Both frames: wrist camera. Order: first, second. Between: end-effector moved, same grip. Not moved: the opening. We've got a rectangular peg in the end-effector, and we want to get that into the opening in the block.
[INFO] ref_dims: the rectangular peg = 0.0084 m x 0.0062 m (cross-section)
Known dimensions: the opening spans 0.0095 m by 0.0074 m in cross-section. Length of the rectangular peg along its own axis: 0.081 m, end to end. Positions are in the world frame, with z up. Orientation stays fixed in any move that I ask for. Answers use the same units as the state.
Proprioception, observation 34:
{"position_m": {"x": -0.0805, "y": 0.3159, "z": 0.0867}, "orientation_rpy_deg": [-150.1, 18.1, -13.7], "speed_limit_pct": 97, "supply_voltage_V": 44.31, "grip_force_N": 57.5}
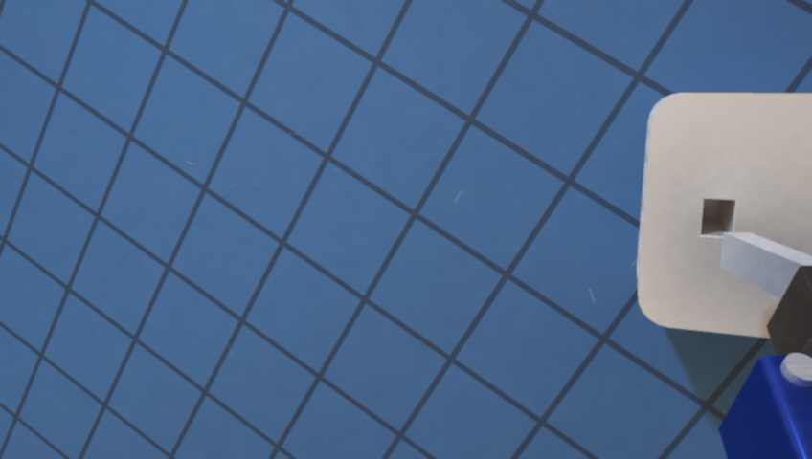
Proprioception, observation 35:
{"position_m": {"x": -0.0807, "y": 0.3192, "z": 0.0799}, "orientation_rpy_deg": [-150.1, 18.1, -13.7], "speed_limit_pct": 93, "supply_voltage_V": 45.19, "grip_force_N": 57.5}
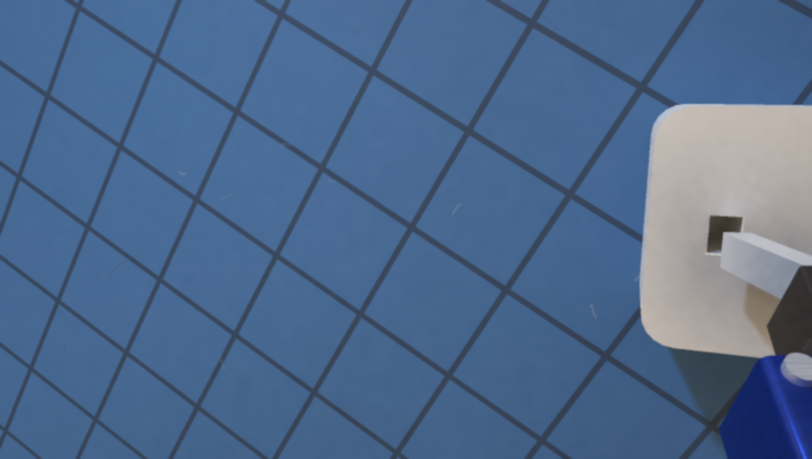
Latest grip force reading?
57.5 N
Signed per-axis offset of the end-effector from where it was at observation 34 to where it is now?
{"x": -0.0002, "y": 0.0033, "z": -0.0068}
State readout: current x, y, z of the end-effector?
{"x": -0.0807, "y": 0.3192, "z": 0.0799}
